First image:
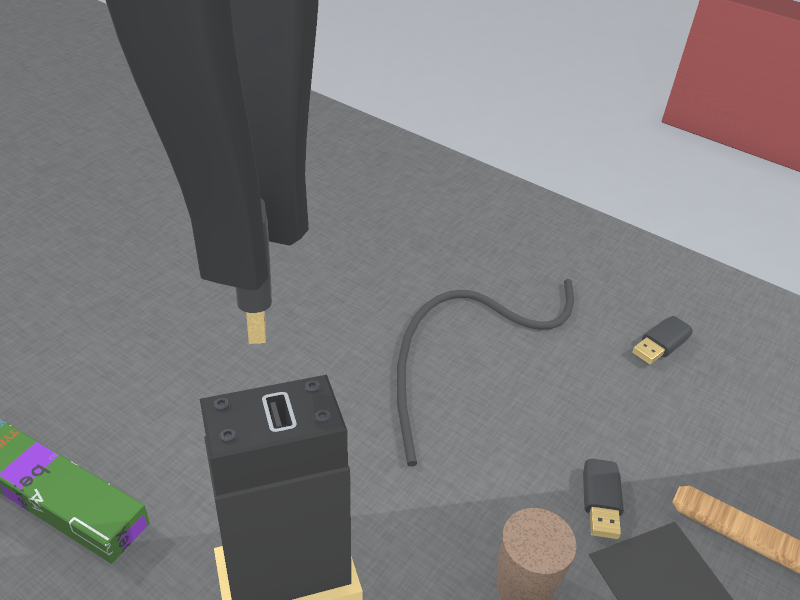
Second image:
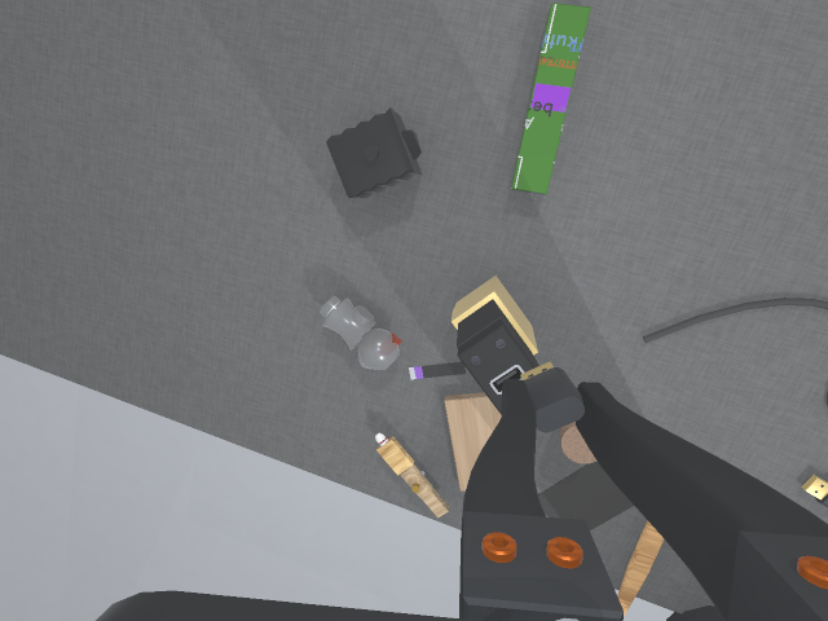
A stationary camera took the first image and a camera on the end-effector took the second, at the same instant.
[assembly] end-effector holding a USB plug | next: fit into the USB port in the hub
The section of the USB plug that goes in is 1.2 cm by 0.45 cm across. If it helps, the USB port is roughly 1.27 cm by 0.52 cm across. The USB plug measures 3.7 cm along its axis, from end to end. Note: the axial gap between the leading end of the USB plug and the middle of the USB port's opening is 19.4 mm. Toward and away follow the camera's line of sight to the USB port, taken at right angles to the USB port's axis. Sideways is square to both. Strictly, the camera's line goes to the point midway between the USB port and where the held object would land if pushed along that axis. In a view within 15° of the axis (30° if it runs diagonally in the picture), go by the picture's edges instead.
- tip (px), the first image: (257, 329)
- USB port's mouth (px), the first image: (279, 411)
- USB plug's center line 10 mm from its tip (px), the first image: (255, 300)
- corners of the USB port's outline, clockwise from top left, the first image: (265, 397), (283, 394), (293, 425), (274, 429)
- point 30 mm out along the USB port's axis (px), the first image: (271, 325)
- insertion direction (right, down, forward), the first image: [-0.03, 0.80, 0.60]
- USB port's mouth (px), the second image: (507, 379)
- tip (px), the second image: (537, 373)
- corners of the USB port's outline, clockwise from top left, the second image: (491, 383), (517, 366), (524, 376), (499, 392)
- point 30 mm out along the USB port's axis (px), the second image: (516, 406)
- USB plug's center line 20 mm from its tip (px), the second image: (547, 392)
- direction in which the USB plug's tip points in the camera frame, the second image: [0.10, -0.19, 0.98]
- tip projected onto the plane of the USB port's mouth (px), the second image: (530, 358)
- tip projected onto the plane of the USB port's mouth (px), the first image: (262, 382)
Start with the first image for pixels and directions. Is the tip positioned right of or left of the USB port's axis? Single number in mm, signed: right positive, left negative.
-4
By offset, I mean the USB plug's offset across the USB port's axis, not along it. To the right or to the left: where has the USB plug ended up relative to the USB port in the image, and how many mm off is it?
To the left, 4 mm
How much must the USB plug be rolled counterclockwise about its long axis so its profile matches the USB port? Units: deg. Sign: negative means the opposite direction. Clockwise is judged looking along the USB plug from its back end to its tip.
9
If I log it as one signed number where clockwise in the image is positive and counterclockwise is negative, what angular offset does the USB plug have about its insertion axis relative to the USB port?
9°
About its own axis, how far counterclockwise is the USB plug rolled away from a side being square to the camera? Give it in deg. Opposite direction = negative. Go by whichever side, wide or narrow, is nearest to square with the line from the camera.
-2
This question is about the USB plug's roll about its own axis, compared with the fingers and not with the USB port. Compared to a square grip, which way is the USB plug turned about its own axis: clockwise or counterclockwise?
counterclockwise
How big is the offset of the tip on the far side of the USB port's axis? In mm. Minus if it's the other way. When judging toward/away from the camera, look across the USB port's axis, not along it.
12
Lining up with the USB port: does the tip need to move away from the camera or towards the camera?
towards
